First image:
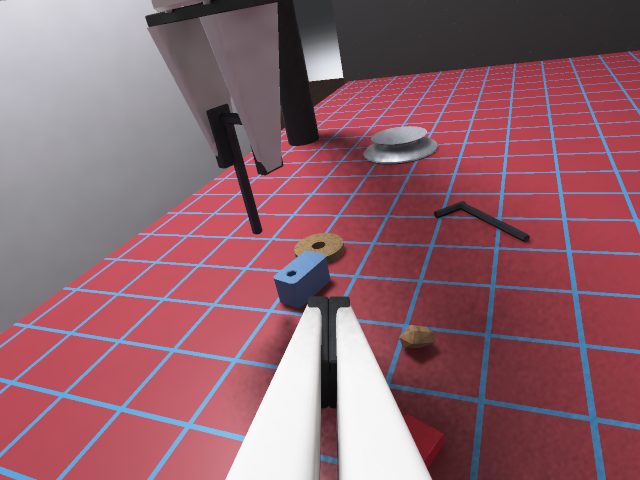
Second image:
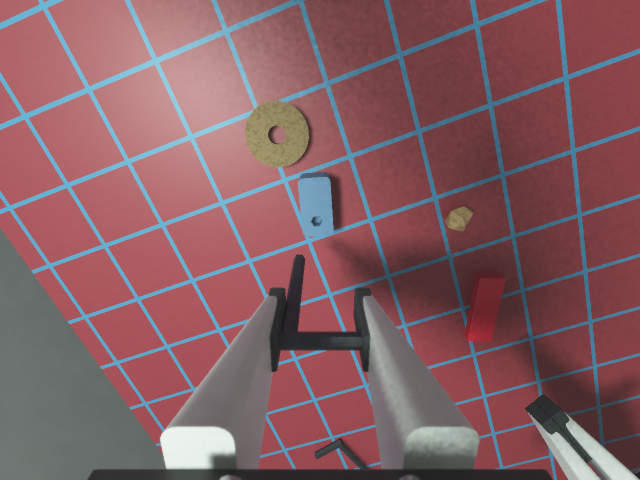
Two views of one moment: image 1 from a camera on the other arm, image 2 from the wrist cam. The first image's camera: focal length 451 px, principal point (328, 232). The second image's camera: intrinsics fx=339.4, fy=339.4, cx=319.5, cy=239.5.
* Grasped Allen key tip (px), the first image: (257, 232)
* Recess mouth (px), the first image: (291, 273)
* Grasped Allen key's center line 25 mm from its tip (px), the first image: (248, 198)
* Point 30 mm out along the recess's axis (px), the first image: (282, 236)
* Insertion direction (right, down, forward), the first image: [0.17, 0.87, 0.47]
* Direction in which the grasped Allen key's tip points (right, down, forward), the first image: [0.17, 0.87, 0.46]
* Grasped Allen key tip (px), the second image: (299, 258)
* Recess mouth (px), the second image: (316, 221)
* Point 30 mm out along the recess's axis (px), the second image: (316, 236)
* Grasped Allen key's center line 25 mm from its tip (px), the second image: (296, 278)
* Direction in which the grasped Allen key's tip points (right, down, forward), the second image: [0.00, -0.34, 0.94]
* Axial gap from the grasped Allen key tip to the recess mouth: 36.6 mm
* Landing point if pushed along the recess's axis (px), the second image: (302, 237)
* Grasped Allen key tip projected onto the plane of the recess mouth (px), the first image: (270, 278)
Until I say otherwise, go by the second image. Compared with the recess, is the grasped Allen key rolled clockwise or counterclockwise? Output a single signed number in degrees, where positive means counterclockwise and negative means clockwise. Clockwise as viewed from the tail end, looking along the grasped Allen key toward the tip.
-4
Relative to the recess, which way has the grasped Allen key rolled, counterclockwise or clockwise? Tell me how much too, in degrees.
4° clockwise
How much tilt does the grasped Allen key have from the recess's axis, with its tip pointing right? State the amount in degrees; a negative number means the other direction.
0
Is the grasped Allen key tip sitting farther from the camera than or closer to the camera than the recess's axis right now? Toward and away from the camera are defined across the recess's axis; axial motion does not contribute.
Farther
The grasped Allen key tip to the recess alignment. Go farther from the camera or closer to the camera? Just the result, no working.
Closer
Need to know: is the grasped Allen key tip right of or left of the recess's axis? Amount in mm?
8.8 mm left
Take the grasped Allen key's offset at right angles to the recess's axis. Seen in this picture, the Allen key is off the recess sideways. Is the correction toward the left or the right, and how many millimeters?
Toward the right, 8.8 mm
